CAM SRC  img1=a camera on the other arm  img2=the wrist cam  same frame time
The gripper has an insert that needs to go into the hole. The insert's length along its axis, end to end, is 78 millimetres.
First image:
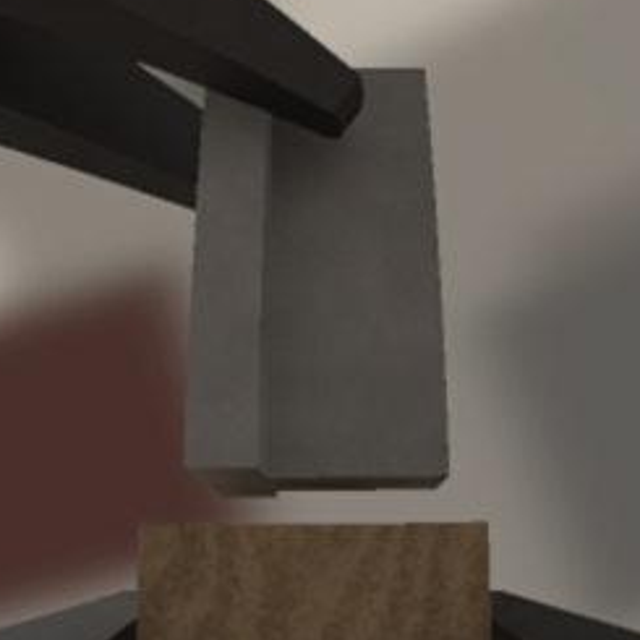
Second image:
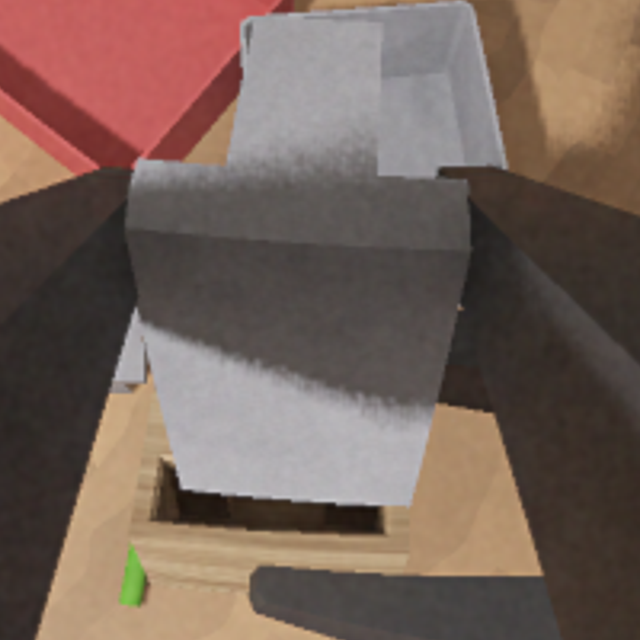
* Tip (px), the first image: (323, 484)
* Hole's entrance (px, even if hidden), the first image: (313, 534)
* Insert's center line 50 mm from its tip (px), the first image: (322, 215)
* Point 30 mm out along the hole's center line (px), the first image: (313, 367)
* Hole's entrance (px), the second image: (277, 429)
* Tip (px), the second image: (304, 404)
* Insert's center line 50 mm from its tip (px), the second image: (306, 249)
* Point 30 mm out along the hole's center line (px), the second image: (274, 353)
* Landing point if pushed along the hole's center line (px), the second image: (304, 423)
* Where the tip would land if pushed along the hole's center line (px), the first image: (323, 532)
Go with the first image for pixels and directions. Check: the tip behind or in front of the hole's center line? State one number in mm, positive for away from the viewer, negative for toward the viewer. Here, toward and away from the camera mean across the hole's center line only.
-5.1
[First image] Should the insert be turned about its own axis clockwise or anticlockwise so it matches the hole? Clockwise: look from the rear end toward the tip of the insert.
Anticlockwise
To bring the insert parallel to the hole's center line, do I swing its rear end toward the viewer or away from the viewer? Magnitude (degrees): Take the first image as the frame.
0.0°
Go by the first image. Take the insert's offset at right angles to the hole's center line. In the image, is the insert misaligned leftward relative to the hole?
No
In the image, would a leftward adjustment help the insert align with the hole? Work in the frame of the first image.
Yes
